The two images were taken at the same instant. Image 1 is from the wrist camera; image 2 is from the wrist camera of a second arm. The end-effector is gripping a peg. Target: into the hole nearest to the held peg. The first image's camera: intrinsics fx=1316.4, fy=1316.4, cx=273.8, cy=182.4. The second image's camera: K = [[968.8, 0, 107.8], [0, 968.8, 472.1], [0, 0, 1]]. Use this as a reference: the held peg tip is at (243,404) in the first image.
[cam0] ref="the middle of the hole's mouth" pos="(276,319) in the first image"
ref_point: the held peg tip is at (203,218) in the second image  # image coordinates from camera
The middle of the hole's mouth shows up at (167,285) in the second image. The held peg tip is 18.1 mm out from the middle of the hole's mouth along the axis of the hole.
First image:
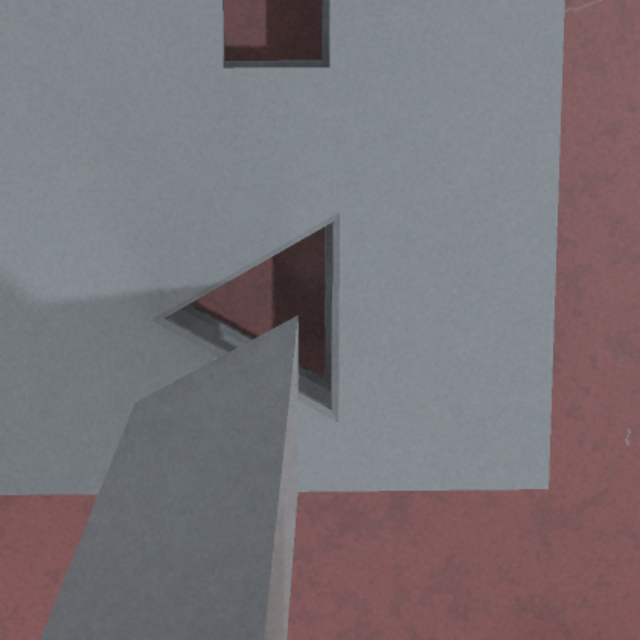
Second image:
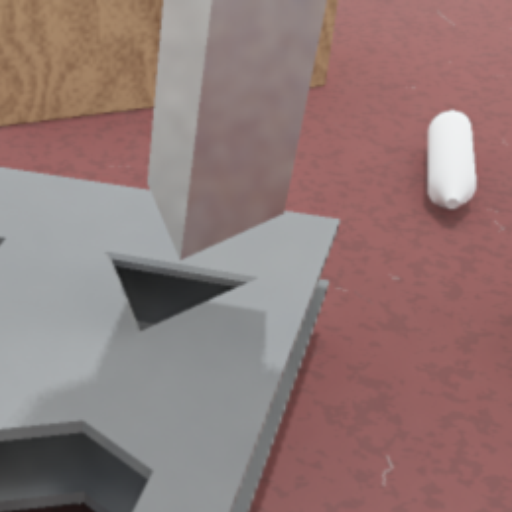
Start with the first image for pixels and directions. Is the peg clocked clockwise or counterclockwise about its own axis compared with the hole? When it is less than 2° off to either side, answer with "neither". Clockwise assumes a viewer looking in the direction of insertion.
neither

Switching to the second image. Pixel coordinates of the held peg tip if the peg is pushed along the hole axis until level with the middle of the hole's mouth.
(197,304)

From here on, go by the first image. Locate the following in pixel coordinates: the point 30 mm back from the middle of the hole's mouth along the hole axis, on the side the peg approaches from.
(282,377)

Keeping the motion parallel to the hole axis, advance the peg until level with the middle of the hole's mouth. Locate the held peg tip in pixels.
(243,367)

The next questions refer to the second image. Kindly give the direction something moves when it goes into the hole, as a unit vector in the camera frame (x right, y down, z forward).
[-0.01, 0.77, 0.64]

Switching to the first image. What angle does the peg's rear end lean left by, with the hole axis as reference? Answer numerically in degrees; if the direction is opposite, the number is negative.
+5

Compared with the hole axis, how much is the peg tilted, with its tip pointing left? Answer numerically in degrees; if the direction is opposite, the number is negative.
-5

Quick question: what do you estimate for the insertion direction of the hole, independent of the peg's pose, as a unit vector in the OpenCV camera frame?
[-0.03, -0.15, 0.99]

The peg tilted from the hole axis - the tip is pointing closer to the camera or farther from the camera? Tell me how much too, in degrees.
closer, 4°

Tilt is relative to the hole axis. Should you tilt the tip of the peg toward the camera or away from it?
away

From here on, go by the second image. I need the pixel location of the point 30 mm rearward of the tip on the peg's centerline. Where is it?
(226,54)

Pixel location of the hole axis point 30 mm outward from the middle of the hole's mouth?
(175,139)

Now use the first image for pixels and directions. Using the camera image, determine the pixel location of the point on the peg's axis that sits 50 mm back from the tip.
(208,586)

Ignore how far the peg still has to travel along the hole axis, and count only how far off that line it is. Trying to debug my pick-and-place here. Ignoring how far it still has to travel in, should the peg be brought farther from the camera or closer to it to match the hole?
Closer

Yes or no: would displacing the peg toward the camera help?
Yes

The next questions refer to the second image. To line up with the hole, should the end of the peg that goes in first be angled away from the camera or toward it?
toward

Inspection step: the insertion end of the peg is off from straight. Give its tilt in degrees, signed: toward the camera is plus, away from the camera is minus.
-5°
